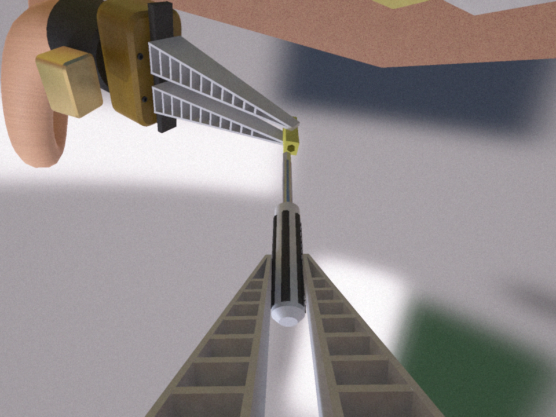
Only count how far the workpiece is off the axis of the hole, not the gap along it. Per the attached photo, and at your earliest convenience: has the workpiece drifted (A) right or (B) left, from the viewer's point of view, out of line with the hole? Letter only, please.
B
